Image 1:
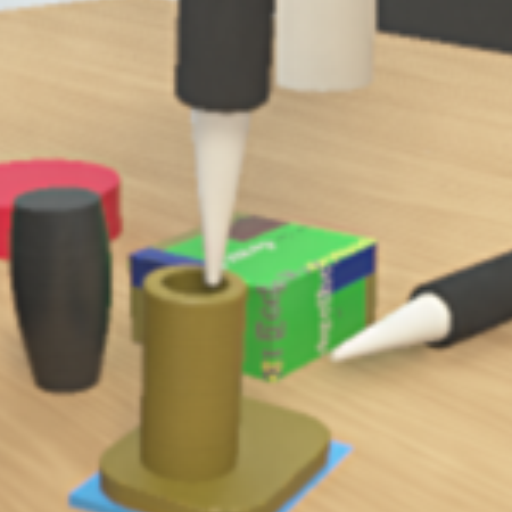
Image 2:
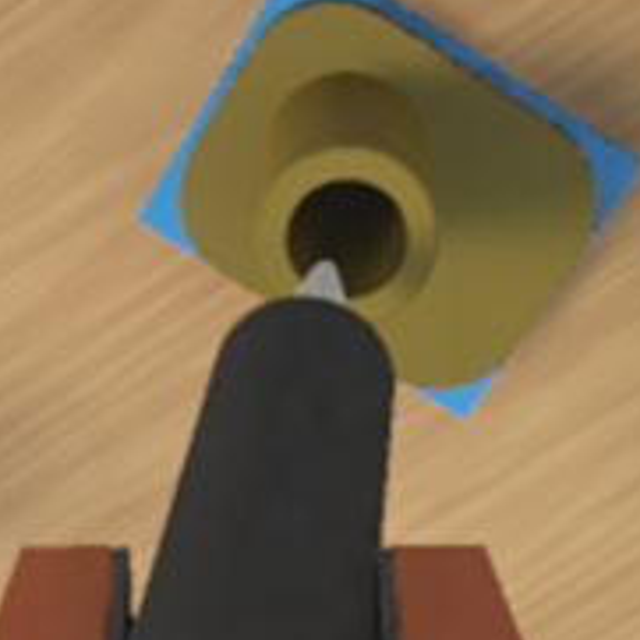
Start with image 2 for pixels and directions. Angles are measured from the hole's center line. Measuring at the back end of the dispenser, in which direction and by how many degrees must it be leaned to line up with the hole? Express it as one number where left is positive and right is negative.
-2.8°
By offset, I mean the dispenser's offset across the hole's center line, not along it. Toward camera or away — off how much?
2.9 mm away from the camera.
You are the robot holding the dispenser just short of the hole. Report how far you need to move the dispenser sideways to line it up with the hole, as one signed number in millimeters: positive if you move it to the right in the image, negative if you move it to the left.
+2.1 mm
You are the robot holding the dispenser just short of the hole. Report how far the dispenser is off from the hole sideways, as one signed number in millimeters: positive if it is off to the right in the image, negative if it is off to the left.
-2.1 mm
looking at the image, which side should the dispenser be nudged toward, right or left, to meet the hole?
right
